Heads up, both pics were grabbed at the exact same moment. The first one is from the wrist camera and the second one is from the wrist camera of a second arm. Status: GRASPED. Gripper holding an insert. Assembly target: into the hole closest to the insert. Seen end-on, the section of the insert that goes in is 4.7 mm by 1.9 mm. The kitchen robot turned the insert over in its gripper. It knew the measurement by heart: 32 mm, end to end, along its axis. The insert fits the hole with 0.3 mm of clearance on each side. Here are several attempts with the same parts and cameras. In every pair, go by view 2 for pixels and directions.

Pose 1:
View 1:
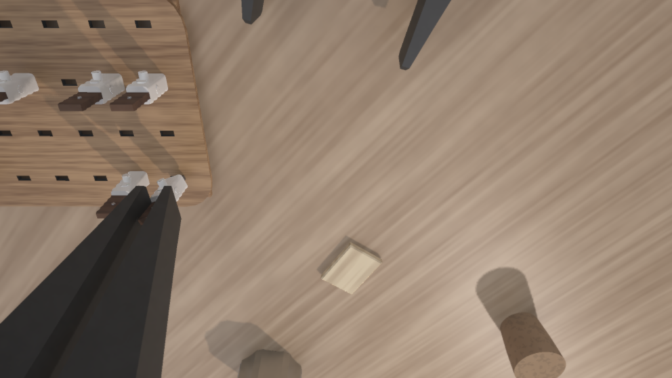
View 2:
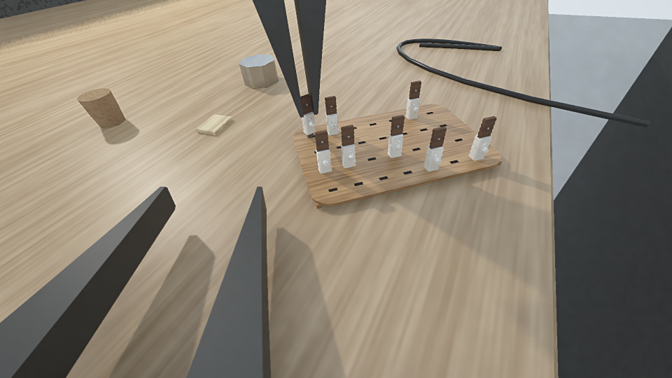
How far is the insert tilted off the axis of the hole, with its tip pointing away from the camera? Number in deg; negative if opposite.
3
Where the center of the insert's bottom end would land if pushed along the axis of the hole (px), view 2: (310, 136)
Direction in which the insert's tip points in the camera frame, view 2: [0.05, 0.69, 0.73]
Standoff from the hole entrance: 0 mm

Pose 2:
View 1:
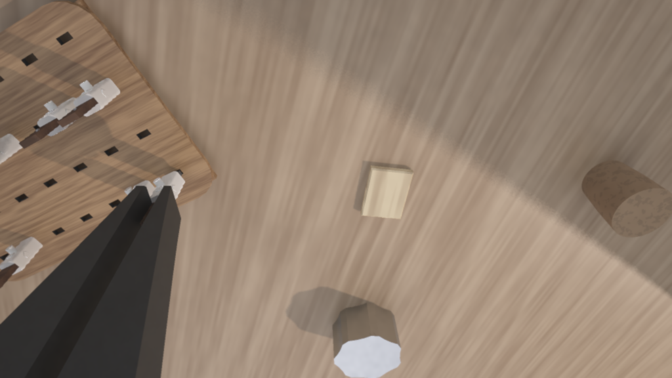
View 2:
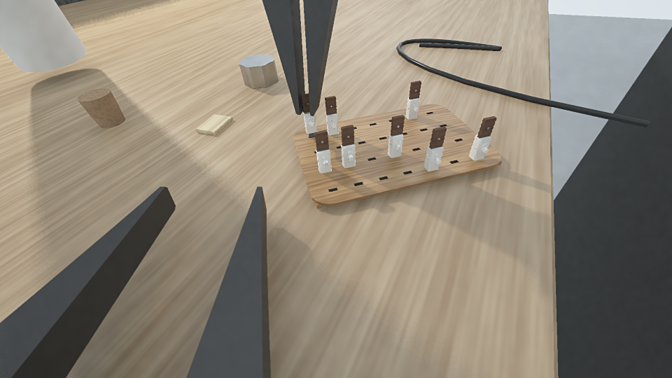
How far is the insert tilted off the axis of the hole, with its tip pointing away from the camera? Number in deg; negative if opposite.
0
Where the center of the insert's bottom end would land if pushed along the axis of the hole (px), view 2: (312, 136)
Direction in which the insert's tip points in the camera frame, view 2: [0.06, 0.72, 0.69]
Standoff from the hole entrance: 0 mm
